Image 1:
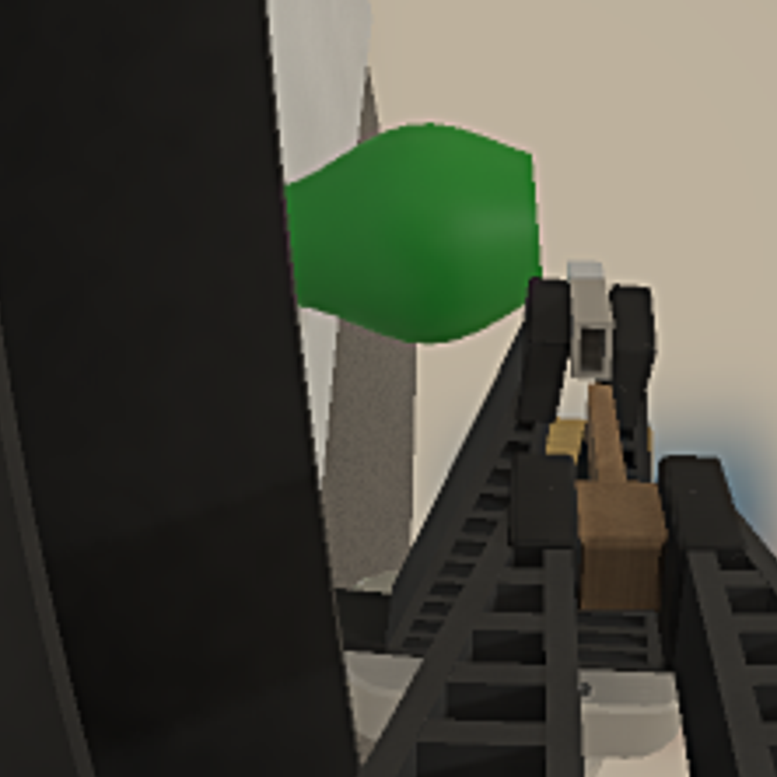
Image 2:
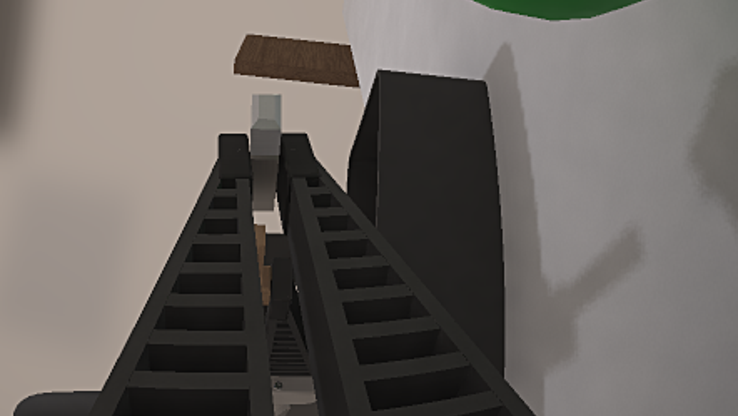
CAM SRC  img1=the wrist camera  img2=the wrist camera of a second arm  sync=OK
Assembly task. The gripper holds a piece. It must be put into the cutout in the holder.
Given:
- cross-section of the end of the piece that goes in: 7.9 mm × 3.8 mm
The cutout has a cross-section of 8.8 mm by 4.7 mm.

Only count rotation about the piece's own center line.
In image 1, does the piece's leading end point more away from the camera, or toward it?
away
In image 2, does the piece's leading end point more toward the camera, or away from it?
toward
